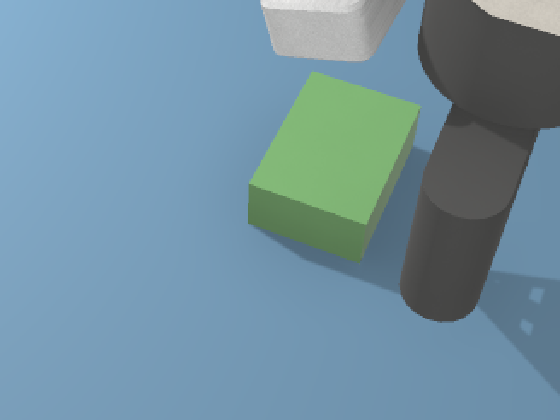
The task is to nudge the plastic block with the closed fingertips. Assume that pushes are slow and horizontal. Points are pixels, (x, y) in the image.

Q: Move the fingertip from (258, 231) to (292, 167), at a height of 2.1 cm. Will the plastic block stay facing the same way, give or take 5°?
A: No.
